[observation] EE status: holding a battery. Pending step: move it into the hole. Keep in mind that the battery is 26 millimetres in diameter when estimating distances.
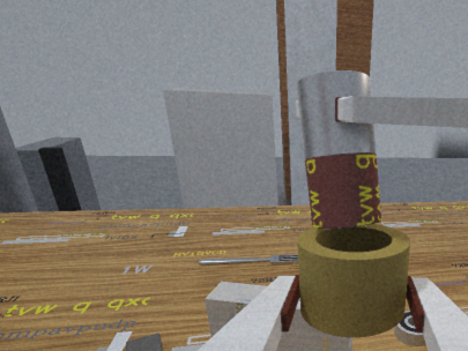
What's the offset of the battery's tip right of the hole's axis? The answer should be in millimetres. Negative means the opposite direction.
-2.6
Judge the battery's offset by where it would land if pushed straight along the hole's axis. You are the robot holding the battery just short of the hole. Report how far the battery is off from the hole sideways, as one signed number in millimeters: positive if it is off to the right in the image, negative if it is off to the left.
-2.6 mm
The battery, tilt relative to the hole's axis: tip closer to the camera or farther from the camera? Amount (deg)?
10.9° closer
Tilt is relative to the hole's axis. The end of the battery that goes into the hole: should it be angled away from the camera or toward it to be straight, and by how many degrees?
Away from the camera, 10.9°
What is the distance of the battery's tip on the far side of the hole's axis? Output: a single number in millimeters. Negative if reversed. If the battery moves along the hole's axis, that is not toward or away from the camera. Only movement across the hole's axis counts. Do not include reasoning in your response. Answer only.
6.0
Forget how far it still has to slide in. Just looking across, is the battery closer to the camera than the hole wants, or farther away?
farther away
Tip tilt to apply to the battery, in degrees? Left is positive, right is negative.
+6.3°
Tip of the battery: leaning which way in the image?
Right
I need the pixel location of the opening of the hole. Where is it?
(354,238)
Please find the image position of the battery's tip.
(347,224)
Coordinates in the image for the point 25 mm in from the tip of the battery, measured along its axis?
(340,155)
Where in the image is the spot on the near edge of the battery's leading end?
(346,228)
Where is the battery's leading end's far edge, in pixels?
(348,220)
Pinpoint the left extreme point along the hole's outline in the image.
(315,237)
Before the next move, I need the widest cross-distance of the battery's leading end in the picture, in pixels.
69
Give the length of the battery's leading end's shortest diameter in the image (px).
7
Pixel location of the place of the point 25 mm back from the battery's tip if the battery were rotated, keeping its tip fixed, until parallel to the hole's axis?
(347,155)
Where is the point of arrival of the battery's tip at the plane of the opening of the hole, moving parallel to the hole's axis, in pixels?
(347,232)
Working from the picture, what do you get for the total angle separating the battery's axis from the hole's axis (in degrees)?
12.6
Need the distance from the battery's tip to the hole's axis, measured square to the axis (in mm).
6.6
